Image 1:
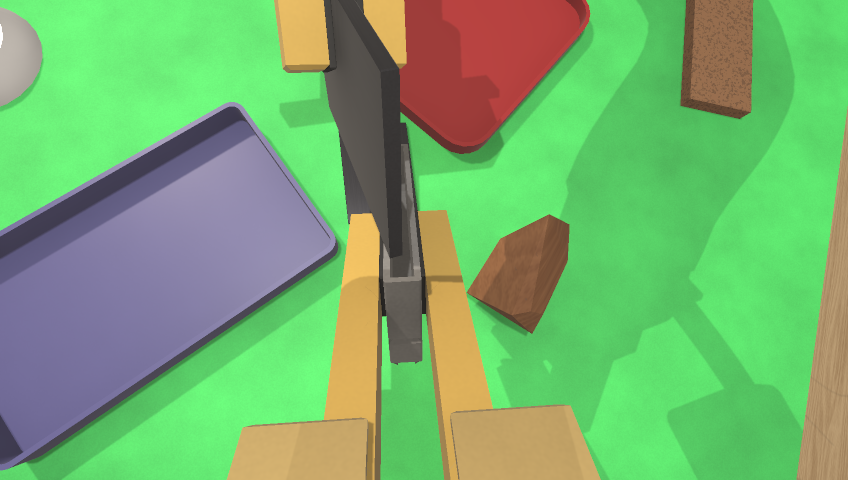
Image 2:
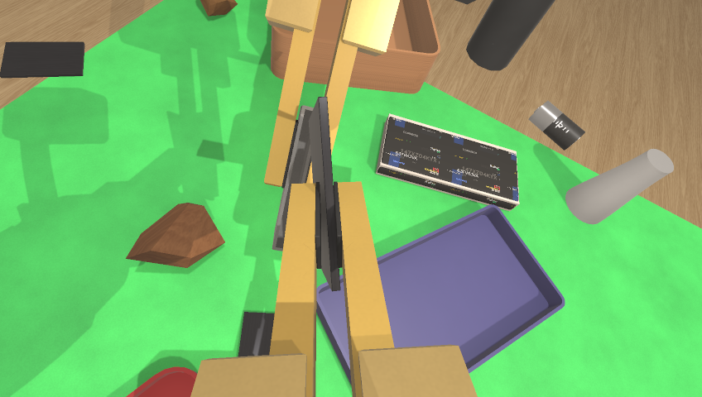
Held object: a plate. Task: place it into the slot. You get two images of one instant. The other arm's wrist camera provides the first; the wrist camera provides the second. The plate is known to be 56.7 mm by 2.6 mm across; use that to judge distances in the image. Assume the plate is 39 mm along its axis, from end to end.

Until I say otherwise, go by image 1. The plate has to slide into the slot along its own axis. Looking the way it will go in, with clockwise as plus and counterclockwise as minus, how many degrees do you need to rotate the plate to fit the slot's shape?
+16.0°

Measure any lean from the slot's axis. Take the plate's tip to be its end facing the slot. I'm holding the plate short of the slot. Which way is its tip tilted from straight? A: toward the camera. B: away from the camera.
B

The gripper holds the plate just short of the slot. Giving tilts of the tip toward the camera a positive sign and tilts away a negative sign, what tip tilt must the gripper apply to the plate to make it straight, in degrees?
+11.7°

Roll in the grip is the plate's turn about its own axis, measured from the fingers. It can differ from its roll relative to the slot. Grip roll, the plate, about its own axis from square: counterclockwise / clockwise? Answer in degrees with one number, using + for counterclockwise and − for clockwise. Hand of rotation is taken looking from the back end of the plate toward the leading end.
2.0

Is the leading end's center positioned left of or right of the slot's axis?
left

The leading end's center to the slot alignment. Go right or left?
right

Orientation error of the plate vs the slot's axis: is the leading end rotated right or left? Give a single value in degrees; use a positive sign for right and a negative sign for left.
-0.6

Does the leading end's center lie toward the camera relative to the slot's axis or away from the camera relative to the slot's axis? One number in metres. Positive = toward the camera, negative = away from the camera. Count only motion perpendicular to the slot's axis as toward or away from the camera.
-0.001

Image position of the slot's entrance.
(398, 197)

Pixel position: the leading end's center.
(359, 169)

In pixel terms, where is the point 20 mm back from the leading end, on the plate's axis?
(351, 92)

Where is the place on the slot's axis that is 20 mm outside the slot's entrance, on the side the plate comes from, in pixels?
(394, 119)

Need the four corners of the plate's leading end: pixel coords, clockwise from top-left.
(329, 107), (338, 106), (402, 255), (389, 259)

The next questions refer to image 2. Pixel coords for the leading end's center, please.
(317, 193)

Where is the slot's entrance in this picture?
(295, 182)

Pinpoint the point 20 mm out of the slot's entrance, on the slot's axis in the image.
(296, 192)

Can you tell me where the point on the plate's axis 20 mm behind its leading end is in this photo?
(322, 194)

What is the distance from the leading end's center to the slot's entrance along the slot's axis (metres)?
0.008 m

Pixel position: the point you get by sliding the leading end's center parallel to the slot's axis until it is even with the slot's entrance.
(315, 189)

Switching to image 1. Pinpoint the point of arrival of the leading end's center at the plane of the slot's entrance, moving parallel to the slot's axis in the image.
(362, 197)
